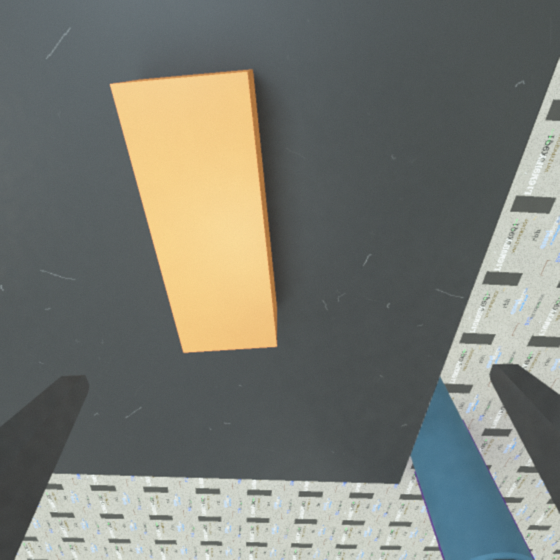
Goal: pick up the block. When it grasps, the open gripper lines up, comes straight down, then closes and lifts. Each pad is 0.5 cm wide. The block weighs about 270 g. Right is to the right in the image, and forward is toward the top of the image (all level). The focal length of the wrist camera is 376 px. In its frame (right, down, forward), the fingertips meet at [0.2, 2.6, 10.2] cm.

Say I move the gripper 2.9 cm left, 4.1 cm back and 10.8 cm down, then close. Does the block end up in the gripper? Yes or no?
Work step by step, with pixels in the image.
Open fingertips: [137, 293] and [327, 287]
Their height above the table: 2.6 cm
Way in: clear.
The fingers overlap it by 1.1 cm from their tips.
Width at the pads: 5.6 cm
Once gripped, the pads press on it about 5° from head-on.
Weight: about 270 g
Center of mass: [214, 225], 3.7 cm horizontally from the middle of where it's gripped
The pads can hold that.
Answer: Yes

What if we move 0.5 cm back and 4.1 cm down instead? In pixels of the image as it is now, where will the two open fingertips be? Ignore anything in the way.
[138, 308] and [433, 299]

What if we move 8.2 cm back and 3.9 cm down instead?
[168, 445] and [400, 439]
